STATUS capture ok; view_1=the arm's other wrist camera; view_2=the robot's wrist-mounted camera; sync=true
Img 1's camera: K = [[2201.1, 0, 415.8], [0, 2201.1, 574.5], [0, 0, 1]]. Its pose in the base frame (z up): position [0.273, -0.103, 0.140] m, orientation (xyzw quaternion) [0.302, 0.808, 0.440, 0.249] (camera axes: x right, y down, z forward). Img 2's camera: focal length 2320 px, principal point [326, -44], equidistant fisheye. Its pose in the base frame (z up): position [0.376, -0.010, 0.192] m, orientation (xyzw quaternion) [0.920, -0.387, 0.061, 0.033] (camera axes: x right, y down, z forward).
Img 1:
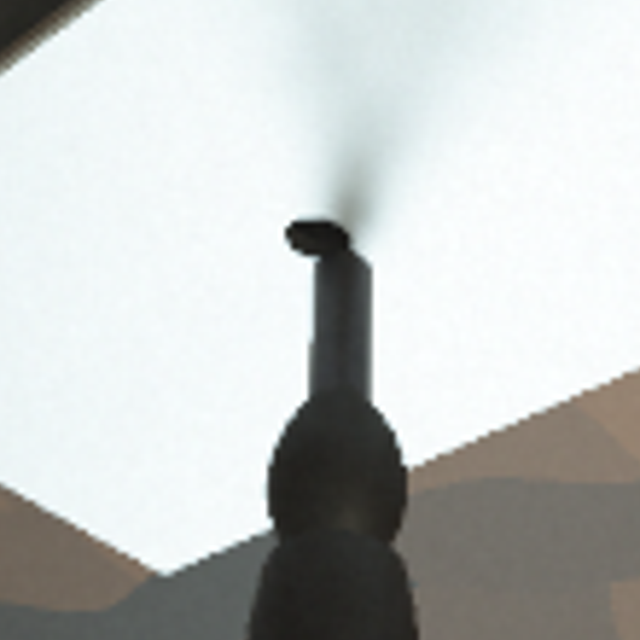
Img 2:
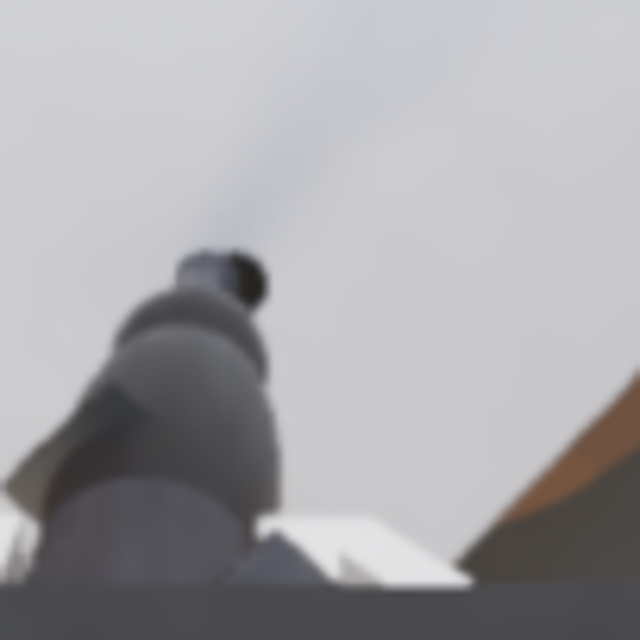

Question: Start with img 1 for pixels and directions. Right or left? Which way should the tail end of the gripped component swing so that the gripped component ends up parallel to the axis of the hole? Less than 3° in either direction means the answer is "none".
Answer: Left
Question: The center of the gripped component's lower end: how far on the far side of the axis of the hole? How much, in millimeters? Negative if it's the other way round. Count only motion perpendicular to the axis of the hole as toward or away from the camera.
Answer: 0
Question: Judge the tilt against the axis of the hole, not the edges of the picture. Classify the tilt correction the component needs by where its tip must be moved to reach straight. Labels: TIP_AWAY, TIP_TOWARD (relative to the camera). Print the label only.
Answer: TIP_TOWARD
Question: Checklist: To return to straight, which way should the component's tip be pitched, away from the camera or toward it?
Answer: The tip should be pitched 7° toward the camera.
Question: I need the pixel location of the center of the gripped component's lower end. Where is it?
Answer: [342, 270]
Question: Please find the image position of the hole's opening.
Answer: [317, 239]
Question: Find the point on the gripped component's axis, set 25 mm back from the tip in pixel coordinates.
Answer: [334, 575]
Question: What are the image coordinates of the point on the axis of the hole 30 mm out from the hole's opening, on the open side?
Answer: [238, 633]
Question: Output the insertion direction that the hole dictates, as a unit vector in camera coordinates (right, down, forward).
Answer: [0.14, -0.86, 0.49]
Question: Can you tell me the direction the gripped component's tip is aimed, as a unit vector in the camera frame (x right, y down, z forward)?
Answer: [0.00, -0.81, 0.59]
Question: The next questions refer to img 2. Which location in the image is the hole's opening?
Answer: [234, 286]
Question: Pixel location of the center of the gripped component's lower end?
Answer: [205, 280]
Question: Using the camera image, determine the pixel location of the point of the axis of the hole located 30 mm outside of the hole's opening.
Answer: [293, 379]
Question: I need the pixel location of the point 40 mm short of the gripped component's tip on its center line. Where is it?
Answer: [160, 511]
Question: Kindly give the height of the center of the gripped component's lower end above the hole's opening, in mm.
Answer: 2 mm
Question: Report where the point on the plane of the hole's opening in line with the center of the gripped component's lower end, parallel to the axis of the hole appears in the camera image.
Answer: [203, 275]
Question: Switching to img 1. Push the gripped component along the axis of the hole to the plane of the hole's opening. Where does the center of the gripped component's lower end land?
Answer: [346, 248]
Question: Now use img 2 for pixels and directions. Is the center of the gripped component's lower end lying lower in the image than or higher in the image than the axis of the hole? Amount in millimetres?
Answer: Higher, 1 mm
